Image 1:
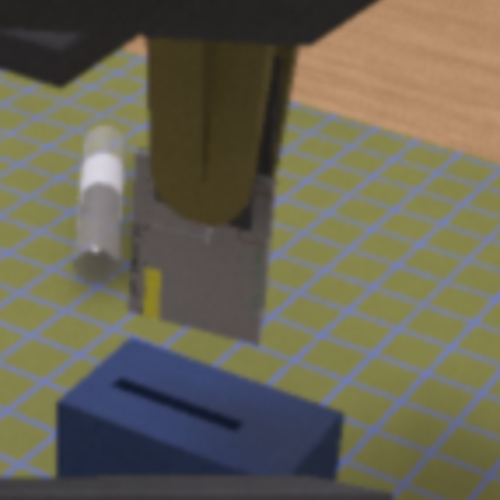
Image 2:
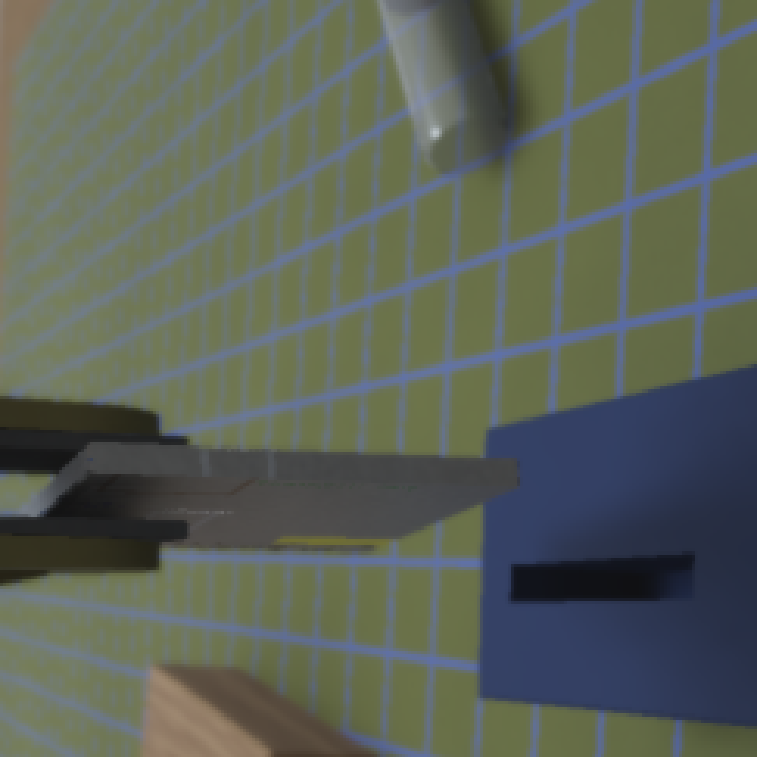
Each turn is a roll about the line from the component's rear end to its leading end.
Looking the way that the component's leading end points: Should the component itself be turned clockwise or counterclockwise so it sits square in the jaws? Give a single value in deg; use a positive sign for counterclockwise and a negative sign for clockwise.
-9
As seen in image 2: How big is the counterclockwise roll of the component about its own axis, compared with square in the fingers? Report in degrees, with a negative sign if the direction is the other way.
9
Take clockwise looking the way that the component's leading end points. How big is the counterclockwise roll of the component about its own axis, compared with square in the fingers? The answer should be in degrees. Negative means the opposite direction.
9
